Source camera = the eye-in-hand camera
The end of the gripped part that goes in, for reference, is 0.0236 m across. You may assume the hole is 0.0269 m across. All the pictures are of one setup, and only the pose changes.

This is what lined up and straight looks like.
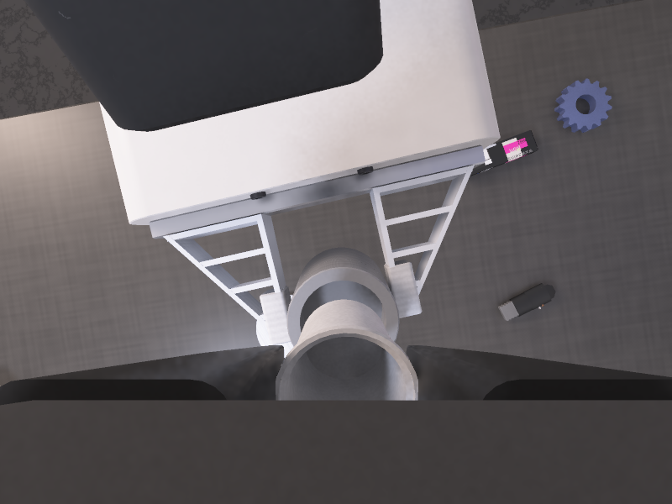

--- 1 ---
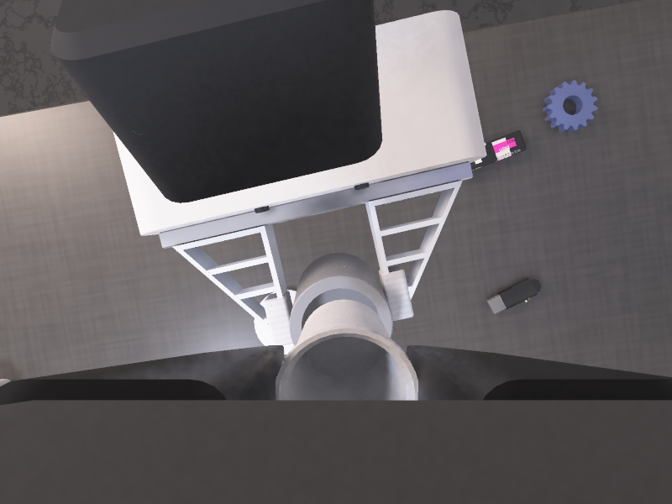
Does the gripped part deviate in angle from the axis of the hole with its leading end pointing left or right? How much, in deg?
1° right

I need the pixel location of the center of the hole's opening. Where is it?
(341, 326)

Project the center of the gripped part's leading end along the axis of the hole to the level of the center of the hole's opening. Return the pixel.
(341, 309)

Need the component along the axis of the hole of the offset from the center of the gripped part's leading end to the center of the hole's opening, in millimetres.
25.5

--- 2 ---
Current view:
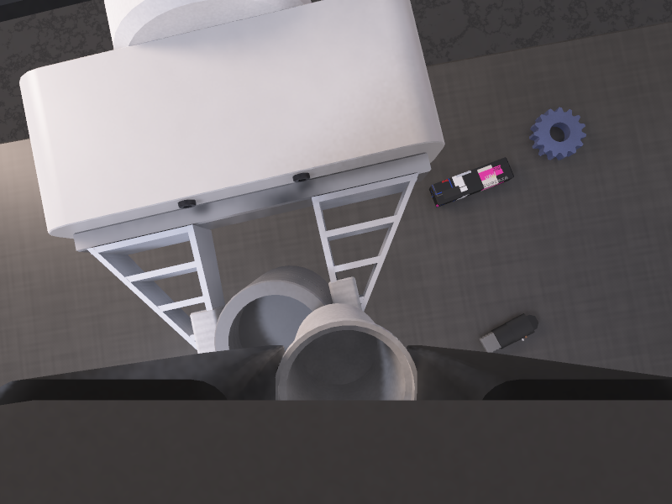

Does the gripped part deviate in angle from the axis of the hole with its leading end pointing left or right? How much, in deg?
3° left

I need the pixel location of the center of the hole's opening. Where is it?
(276, 342)

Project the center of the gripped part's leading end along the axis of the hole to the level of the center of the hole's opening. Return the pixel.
(337, 342)

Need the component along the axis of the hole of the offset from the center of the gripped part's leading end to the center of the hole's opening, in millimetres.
2.4

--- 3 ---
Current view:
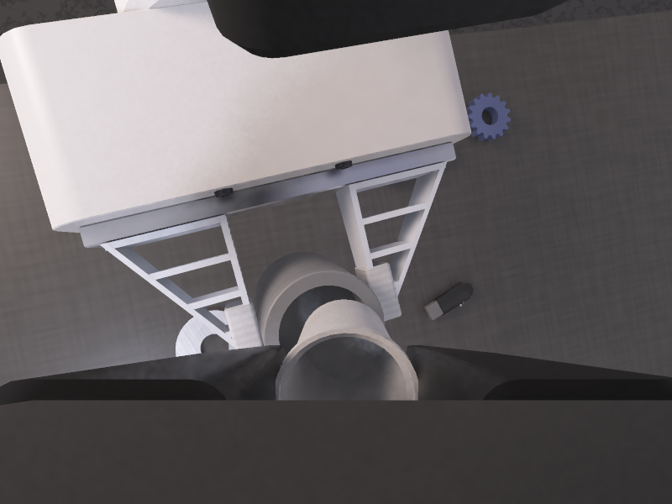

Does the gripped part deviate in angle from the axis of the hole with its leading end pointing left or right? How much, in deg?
14° right

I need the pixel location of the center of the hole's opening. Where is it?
(326, 332)

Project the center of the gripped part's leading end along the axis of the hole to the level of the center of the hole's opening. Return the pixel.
(340, 336)

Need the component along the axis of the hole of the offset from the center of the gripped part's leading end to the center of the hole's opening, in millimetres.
3.7

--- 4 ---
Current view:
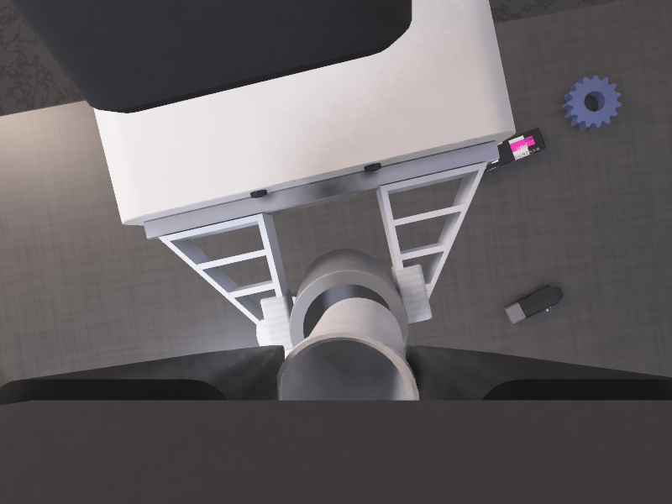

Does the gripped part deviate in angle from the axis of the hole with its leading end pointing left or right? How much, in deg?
8° right

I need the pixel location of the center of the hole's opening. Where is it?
(348, 328)

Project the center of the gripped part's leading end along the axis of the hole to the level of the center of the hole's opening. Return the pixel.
(357, 329)

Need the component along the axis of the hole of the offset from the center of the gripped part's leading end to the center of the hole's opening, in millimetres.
7.7

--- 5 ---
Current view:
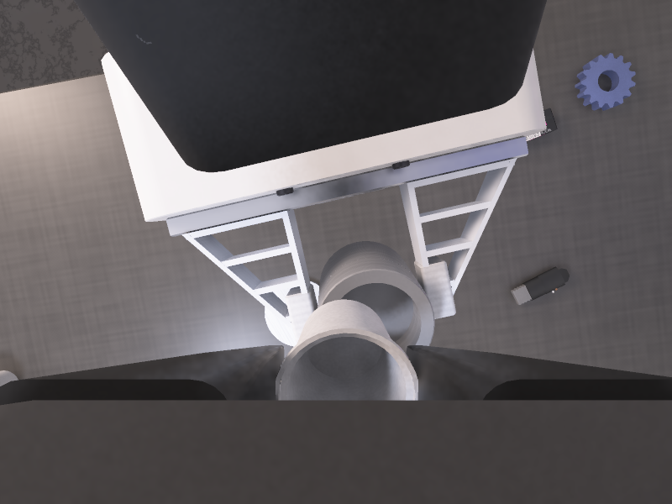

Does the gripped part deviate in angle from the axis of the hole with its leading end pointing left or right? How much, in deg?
0°

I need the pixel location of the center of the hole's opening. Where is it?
(375, 326)

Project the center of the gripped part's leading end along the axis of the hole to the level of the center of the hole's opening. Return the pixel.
(343, 328)

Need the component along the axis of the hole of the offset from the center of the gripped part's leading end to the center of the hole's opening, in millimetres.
8.5

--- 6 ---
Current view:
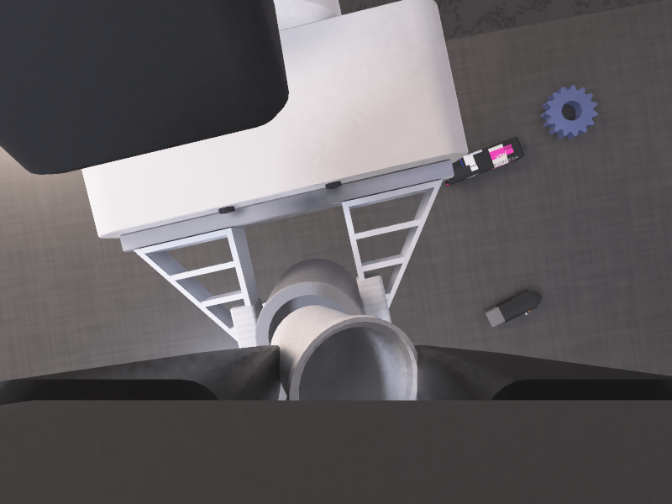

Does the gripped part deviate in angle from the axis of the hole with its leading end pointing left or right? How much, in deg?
20° left

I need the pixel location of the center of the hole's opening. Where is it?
(311, 336)

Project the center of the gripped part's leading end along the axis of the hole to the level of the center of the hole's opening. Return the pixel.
(315, 328)

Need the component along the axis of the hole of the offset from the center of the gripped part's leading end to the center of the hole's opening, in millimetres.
15.9

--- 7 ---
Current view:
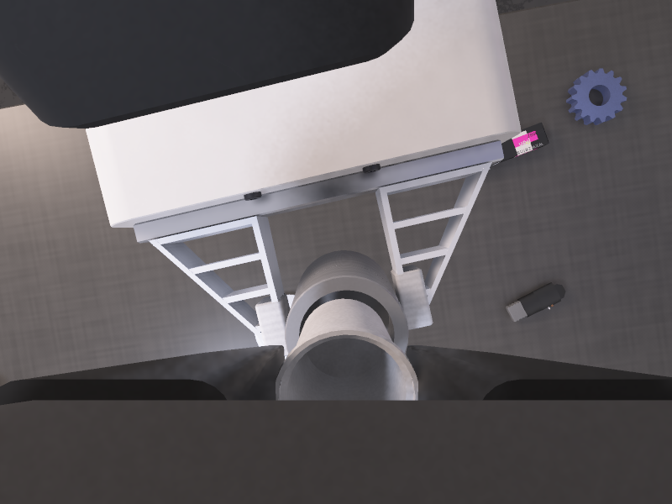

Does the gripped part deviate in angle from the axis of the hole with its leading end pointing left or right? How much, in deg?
0°

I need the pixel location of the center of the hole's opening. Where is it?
(346, 336)

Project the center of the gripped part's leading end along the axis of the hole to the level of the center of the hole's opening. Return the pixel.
(343, 335)

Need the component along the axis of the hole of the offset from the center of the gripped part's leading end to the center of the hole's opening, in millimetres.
3.0
